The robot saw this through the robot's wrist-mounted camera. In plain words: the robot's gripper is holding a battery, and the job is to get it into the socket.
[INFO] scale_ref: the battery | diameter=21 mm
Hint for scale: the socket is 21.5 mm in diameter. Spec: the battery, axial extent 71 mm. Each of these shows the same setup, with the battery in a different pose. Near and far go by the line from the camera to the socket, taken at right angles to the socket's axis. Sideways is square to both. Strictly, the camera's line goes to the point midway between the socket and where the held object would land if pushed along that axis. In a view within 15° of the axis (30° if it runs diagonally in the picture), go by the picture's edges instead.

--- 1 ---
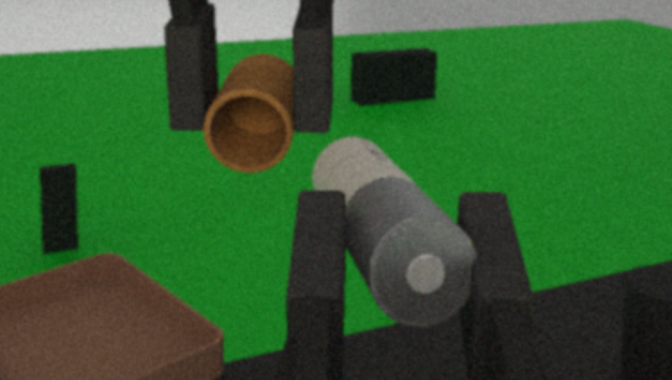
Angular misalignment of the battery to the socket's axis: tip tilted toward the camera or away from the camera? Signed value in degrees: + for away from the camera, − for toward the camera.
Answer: 13.3
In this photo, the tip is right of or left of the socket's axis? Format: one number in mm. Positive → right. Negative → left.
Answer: 30.1
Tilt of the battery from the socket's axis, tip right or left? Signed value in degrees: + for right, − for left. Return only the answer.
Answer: -10.2
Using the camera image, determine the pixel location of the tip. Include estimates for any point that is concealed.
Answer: (350, 175)
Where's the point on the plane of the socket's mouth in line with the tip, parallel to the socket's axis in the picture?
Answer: (351, 163)
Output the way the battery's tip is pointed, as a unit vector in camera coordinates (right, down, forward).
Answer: [-0.20, -0.05, 0.98]
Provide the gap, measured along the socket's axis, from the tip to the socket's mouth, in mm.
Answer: 7.7 mm

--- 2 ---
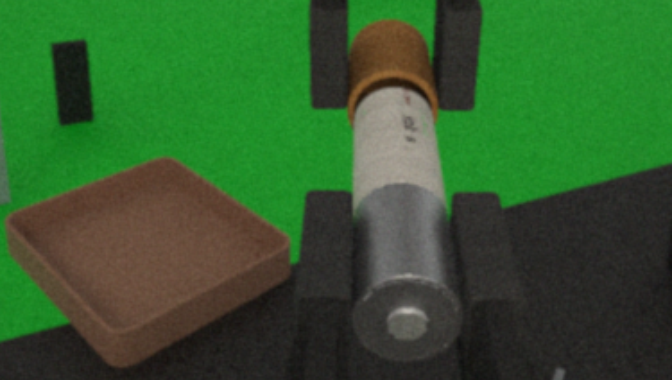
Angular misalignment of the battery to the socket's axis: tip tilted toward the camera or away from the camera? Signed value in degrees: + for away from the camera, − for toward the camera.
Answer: 0.0
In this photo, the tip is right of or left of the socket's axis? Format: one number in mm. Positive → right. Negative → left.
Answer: 0.0
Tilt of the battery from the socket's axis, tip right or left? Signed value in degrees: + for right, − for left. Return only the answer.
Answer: 0.0
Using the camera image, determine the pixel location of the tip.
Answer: (393, 121)
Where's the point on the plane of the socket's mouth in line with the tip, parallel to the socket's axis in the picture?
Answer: (392, 111)
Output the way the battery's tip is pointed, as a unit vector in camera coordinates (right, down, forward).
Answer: [0.01, -0.40, 0.92]
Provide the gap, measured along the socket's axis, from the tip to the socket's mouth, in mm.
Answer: 5.0 mm

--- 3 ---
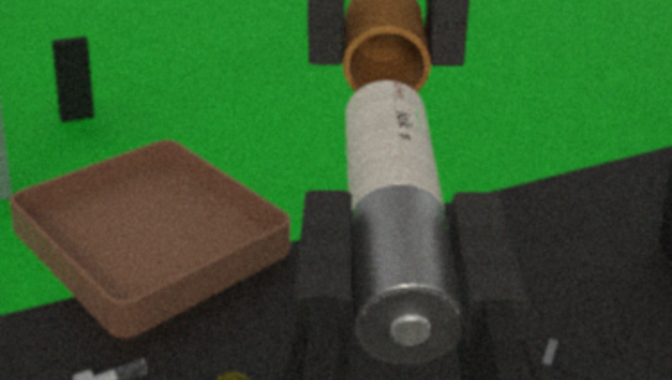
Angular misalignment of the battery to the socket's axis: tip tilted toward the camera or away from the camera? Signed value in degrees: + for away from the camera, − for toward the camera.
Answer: -3.6
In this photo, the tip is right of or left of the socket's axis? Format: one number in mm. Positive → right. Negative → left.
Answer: -1.2
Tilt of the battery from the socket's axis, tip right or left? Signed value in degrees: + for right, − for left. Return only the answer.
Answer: -2.1
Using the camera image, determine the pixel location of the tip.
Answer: (385, 113)
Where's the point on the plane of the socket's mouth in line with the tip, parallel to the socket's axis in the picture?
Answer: (383, 78)
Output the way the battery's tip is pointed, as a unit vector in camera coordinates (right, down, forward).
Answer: [-0.03, -0.45, 0.89]
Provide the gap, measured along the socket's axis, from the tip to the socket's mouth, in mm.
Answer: 19.2 mm

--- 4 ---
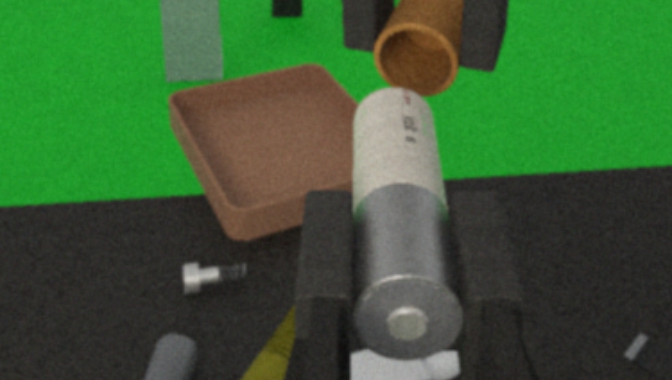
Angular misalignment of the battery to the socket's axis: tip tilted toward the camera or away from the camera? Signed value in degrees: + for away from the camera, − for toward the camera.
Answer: 11.6
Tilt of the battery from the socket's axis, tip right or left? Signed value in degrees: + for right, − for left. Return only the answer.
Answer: -14.4
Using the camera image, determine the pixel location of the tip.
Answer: (393, 121)
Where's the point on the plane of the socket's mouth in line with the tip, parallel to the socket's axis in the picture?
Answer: (414, 75)
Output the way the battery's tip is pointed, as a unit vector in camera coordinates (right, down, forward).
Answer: [0.01, -0.40, 0.92]
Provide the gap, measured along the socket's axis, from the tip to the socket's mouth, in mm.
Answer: 22.6 mm

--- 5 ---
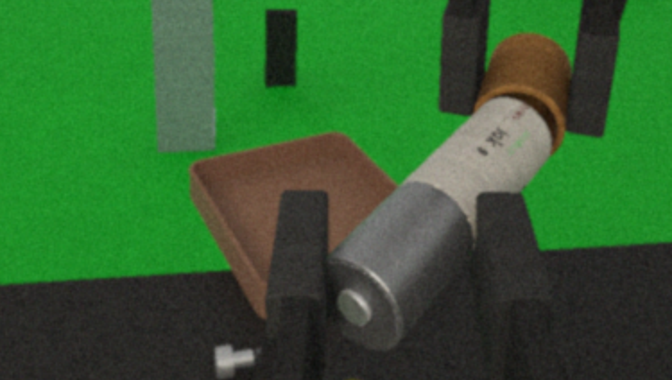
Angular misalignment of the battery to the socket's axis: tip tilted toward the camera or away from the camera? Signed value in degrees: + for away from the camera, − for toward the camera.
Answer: -2.9
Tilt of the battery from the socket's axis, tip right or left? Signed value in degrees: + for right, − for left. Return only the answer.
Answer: 18.3
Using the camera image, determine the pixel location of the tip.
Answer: (513, 134)
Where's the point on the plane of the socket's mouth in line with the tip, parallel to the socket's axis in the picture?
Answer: (518, 111)
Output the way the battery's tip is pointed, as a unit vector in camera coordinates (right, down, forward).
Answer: [0.58, -0.35, 0.74]
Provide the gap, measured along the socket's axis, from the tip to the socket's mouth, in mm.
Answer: 11.4 mm

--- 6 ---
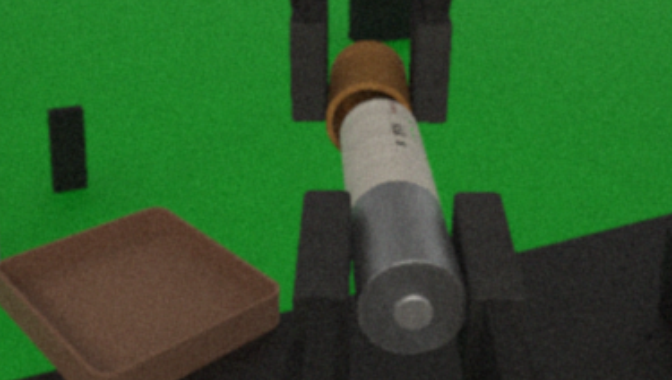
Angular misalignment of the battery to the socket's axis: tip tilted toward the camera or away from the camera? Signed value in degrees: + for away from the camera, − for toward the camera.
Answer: -0.1
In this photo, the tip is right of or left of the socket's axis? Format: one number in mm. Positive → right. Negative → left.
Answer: 2.6
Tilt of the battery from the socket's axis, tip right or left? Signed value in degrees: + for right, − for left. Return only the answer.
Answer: -3.9
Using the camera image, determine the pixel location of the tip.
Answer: (379, 134)
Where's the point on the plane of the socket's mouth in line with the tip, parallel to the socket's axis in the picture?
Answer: (378, 112)
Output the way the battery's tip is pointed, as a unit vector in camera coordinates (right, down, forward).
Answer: [-0.06, -0.31, 0.95]
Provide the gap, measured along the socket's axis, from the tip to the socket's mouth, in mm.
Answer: 13.4 mm

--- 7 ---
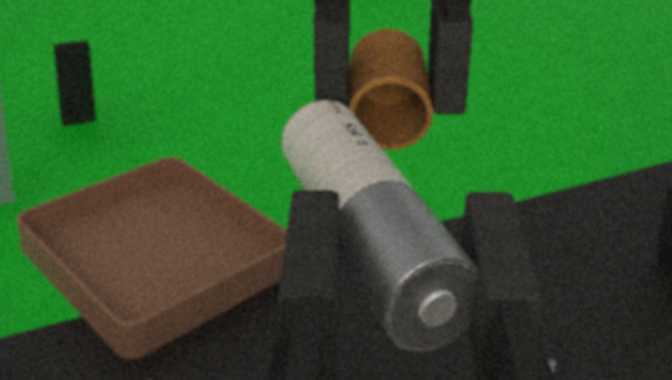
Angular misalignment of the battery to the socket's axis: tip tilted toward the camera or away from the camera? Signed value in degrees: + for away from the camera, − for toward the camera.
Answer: 4.2
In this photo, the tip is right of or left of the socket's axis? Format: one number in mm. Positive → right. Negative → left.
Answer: -19.8
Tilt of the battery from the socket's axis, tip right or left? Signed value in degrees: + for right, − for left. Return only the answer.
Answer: -21.0
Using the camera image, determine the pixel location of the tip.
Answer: (319, 136)
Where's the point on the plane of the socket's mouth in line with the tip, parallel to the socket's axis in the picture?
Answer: (323, 93)
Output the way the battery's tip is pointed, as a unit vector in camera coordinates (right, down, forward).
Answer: [-0.35, -0.31, 0.88]
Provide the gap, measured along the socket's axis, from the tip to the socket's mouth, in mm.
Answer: 22.8 mm

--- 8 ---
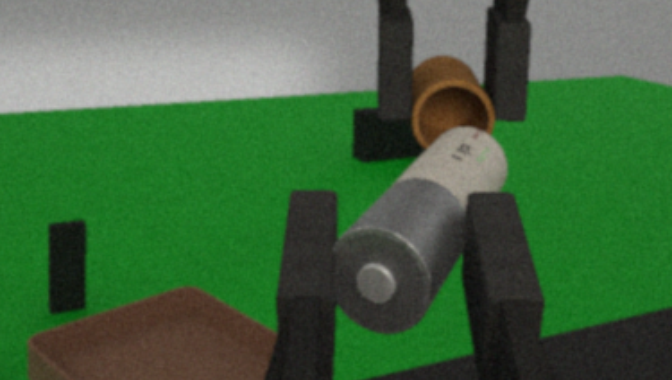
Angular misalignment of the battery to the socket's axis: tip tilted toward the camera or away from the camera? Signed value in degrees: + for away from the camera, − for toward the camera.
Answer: 9.4
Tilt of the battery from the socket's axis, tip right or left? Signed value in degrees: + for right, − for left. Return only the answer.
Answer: 19.7
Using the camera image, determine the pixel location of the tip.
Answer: (468, 164)
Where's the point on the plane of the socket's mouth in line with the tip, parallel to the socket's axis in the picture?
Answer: (455, 130)
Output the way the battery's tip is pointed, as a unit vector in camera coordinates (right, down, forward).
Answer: [0.37, -0.13, 0.92]
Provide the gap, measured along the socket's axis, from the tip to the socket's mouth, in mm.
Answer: 28.9 mm
